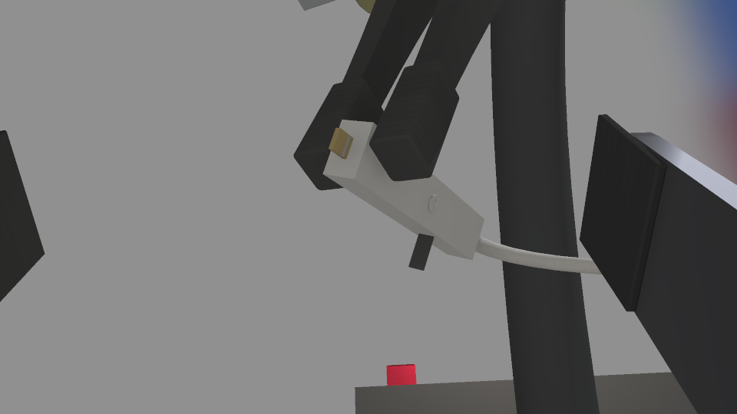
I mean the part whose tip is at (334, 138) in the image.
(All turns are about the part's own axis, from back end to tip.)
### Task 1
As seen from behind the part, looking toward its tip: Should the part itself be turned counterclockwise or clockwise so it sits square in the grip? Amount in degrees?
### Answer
13° clockwise
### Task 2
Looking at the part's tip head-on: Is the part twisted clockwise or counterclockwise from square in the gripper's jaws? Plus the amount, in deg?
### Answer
13° clockwise
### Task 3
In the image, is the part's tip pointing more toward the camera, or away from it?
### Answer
toward
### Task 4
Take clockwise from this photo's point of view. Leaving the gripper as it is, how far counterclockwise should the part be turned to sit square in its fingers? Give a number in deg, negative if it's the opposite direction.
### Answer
13
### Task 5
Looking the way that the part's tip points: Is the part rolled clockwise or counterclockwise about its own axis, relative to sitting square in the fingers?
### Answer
counterclockwise
